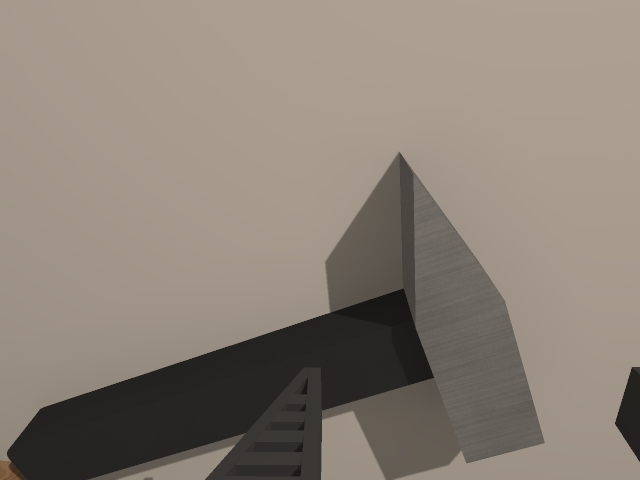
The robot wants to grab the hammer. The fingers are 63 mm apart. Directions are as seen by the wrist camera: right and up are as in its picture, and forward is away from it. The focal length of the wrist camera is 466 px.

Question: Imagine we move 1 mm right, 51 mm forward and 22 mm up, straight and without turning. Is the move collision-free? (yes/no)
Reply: yes

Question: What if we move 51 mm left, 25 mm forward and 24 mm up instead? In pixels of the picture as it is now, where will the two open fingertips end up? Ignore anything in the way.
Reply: [128, 273] and [365, 271]

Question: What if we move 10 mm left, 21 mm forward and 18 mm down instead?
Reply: [280, 437] and [528, 438]

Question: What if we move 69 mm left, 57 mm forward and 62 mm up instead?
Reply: [115, 152] and [304, 150]

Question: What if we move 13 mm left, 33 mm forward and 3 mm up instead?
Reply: [274, 346] and [499, 346]

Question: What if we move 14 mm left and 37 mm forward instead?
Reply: [273, 353] and [491, 353]

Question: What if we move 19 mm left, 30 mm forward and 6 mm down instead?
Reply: [251, 383] and [480, 383]
